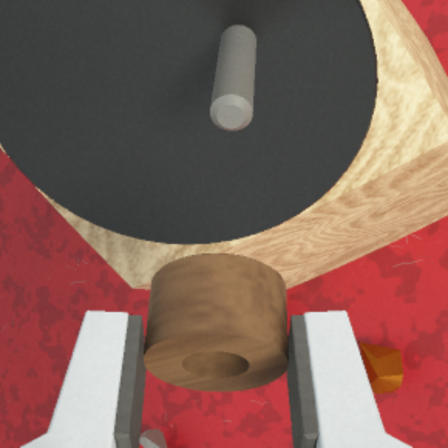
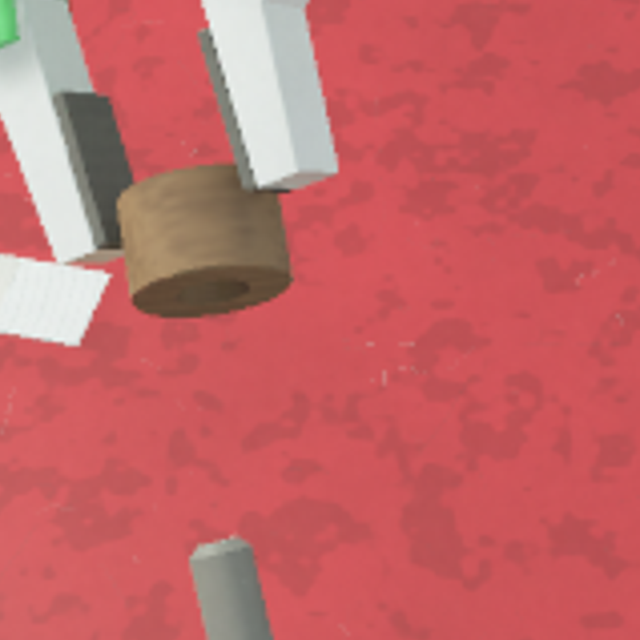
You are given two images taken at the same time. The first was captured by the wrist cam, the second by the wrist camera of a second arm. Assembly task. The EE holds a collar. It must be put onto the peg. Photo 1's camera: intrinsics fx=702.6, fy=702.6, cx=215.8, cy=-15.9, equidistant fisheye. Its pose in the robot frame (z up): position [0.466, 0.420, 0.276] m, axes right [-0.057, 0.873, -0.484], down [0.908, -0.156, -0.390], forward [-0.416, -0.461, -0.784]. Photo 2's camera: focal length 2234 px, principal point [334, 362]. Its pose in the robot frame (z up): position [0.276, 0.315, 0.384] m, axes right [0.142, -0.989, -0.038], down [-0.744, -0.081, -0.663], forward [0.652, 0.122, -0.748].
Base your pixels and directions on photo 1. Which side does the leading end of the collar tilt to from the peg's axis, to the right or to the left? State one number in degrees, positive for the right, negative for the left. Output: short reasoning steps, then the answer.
Leading end at [218, 288]
10 mm back along its center line: [216, 344]
If it were straight, that would be at [213, 336]
The difference has a component of 3.8 px to the right
At about 6.89 px/mm, that's 3.8 / 6.89 = 0.6 mm
Its rear end leans asin(0.6 / 10) = 3° that way, so its leading end points to the left
So: -3
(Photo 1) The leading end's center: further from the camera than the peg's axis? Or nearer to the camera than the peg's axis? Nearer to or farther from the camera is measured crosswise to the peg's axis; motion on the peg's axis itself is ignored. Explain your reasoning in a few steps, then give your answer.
Photo 1: leading end at [218, 288], peg at [230, 116]
Photo 2: leading end at [212, 292], peg at [218, 541]
Let g be the gap along the axis, d the offset away from photo 1's camera, and s the offset to the right in photo 1
s ≈ 0.8 mm
In photo 1 it looks 27.2 mm out along the axis: 0.53 g + 0.85 d = 27.2
In photo 2 it looks 31.0 mm out along the axis: 1.0 g + 0.02 d + 0.01 s = 31.0
Solving: g = 30.7 mm, d = 12.8 mm
So: further
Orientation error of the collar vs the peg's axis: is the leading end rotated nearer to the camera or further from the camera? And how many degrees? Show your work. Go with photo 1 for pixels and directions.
Leading end at [218, 288]
10 mm back along its center line: [216, 344]
If it were straight, that would be at [213, 336]
The difference has a component of 9.3 px further from the camera
At about 4.21 px/mm, that's 9.3 / 4.21 = 2.2 mm
Its rear end leans asin(2.2 / 10) = 13° that way, so its leading end points nearer to the camera
So: nearer, 13 degrees
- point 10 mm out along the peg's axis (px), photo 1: [227, 147]
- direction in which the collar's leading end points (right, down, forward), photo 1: [0.03, -0.56, 0.83]
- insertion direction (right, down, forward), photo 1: [0.07, -0.36, 0.93]
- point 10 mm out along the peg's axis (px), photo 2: [199, 461]
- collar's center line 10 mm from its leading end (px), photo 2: [201, 219]
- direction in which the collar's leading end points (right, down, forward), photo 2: [0.16, 0.95, -0.26]
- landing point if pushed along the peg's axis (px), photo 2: [267, 527]
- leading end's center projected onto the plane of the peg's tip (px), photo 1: [229, 173]
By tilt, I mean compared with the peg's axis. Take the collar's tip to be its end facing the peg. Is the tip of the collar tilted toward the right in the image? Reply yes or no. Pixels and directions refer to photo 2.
no
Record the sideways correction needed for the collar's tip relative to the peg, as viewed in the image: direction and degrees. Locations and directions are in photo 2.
Right, 4°
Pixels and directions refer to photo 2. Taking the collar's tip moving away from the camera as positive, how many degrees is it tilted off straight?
-12°
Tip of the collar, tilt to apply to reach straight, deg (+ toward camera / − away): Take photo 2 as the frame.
-12°
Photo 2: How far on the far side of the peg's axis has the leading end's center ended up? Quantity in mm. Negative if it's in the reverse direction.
11.2
